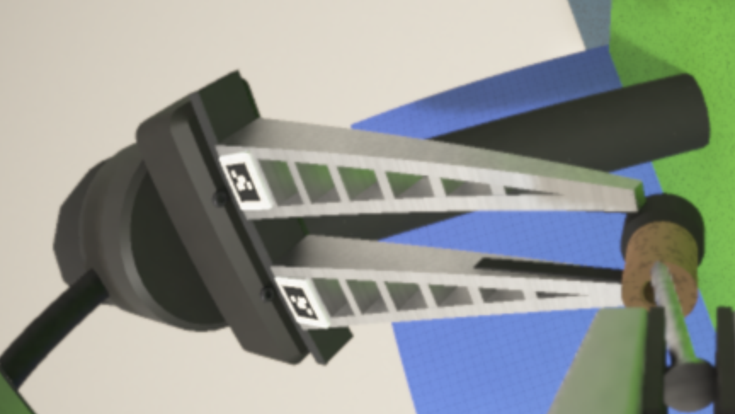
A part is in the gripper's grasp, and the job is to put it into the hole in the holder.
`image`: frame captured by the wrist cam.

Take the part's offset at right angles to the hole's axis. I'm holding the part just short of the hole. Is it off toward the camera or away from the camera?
It's off toward the camera.
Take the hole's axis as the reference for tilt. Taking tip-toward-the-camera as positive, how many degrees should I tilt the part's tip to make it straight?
9.9 degrees
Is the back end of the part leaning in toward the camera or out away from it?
toward
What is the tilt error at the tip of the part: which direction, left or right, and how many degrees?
Left, 7.7°
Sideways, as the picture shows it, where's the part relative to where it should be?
Too far left
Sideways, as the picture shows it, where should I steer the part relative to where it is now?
Further right
